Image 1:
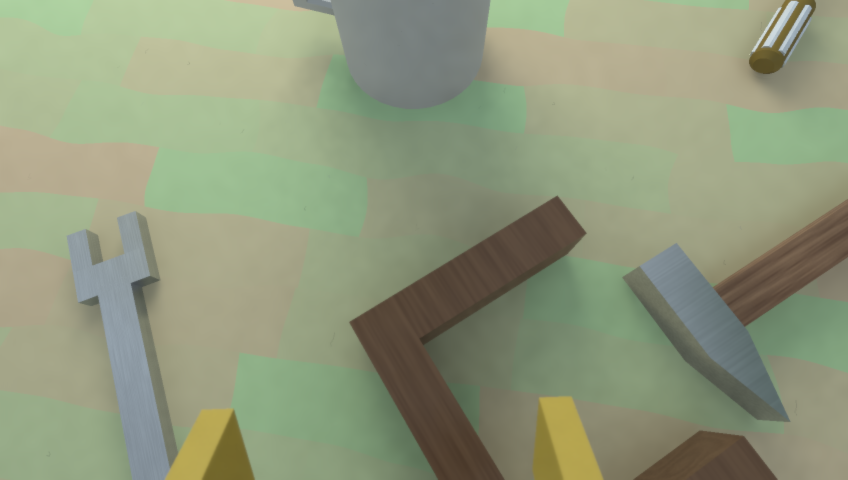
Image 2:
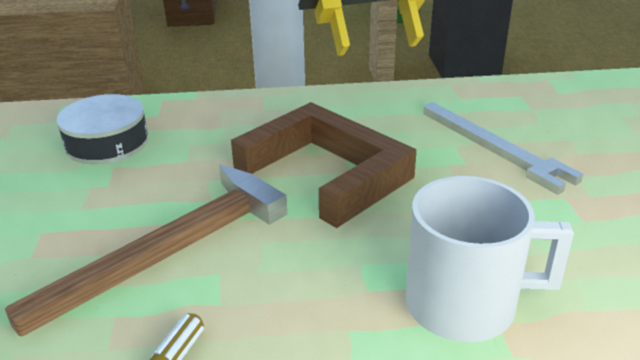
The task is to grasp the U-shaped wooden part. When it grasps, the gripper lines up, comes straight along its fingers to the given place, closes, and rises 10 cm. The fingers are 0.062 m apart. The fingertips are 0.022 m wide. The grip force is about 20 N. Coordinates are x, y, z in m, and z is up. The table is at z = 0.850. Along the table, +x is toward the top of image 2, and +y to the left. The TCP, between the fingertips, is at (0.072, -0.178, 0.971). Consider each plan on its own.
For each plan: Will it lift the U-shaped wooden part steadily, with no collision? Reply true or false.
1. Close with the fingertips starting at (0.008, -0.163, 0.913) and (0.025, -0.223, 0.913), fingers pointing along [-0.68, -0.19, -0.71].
false
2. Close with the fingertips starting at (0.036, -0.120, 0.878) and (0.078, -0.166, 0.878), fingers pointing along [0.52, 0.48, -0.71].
false
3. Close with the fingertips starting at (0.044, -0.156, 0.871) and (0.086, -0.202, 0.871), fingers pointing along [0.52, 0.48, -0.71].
false
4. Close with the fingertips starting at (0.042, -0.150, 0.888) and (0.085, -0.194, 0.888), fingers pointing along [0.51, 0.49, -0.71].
true
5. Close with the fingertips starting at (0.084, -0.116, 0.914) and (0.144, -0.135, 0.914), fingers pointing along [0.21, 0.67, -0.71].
false
